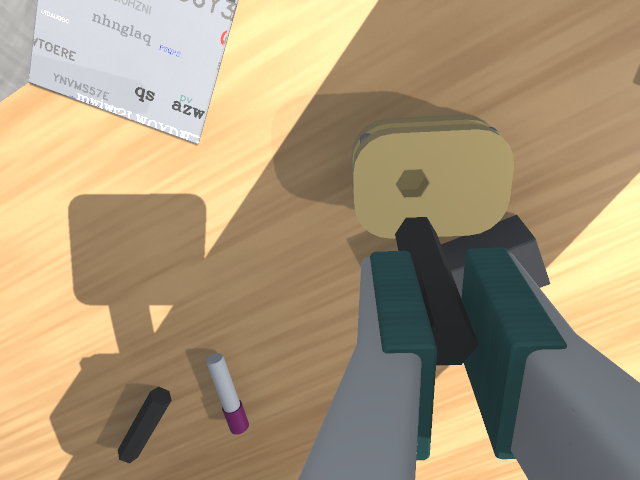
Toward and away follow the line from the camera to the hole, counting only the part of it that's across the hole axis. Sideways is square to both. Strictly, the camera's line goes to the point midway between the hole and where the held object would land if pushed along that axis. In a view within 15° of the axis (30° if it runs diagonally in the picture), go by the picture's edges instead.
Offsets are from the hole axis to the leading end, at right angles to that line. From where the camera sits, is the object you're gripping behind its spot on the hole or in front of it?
In front

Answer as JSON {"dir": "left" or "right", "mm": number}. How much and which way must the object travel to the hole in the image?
{"dir": "right", "mm": 4.2}
